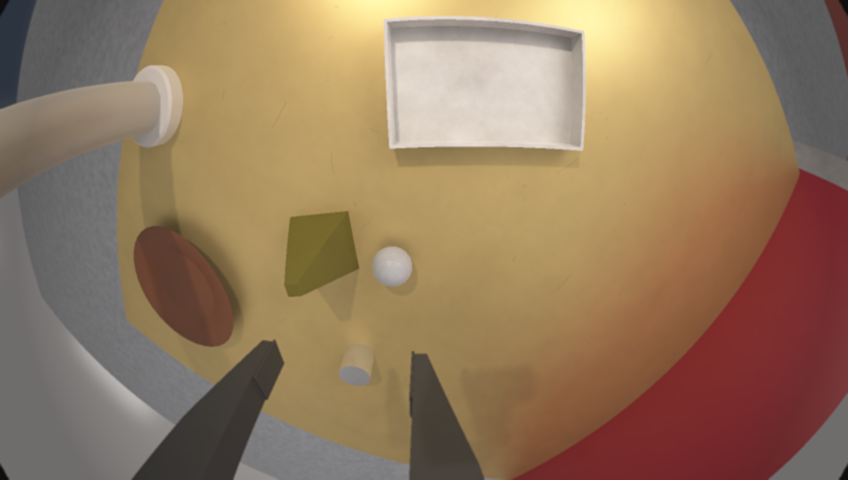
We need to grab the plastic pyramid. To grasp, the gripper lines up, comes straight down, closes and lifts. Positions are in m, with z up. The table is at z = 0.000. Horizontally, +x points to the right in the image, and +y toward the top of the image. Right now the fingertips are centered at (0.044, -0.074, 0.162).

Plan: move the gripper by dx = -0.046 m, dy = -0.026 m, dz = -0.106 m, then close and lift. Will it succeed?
Yes.

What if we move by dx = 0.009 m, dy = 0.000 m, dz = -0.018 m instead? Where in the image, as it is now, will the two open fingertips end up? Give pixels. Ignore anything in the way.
(308, 328) and (431, 335)

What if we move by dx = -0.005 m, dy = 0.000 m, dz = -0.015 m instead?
(283, 330) and (403, 339)

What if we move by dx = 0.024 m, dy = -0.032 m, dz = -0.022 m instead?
(348, 366) and (457, 370)

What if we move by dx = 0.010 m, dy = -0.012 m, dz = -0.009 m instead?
(311, 358) and (434, 366)
